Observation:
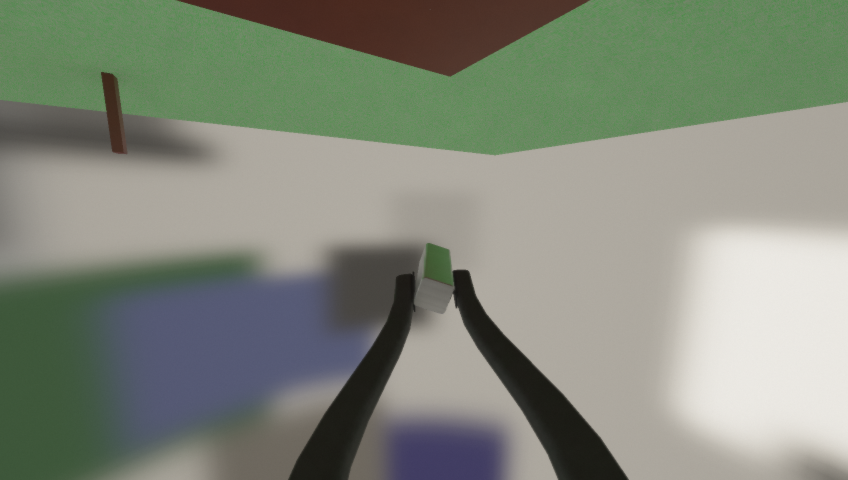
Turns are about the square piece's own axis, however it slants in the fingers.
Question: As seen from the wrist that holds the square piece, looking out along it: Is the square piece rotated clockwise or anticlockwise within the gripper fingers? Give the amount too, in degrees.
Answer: 23° clockwise
